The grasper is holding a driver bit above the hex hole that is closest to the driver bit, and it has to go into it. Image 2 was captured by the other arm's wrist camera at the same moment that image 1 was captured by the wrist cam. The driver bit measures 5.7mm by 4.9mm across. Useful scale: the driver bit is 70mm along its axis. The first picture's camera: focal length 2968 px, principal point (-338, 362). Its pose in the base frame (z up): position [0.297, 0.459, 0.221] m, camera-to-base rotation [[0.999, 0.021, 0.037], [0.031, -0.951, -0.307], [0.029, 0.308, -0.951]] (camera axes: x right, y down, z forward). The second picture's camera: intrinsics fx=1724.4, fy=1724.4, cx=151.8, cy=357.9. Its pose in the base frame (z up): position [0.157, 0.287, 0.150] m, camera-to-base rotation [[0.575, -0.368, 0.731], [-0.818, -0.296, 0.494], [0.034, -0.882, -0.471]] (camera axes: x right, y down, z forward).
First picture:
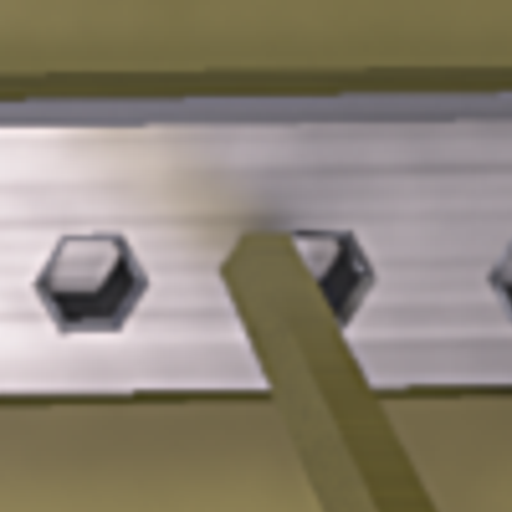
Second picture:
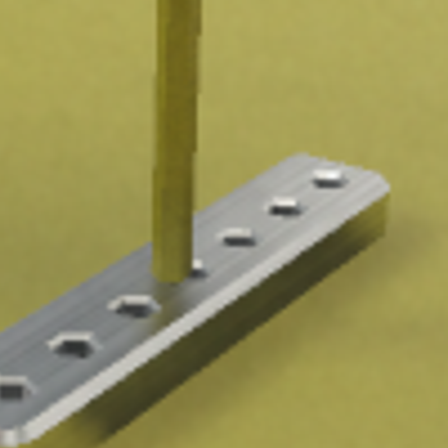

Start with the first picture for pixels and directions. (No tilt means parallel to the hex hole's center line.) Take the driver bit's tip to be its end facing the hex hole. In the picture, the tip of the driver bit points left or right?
right
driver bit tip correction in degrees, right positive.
-4.1
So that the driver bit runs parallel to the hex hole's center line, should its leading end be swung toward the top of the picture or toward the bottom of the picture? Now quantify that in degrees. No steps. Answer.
1.8 deg down
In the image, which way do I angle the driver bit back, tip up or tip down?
Tip down
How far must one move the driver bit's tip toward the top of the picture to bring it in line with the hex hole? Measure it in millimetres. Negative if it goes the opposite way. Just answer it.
-0.8
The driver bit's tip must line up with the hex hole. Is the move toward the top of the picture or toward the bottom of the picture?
Down
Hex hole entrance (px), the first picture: (318, 280)
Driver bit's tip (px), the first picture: (263, 269)
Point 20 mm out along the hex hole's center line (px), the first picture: (404, 380)
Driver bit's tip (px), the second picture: (171, 275)
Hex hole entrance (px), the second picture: (189, 270)
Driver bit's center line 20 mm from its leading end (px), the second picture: (175, 147)
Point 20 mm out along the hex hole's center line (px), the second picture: (195, 138)
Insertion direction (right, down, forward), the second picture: [-0.03, 0.88, 0.47]
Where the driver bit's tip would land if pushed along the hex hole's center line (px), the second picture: (170, 277)
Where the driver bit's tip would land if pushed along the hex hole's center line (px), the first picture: (262, 268)
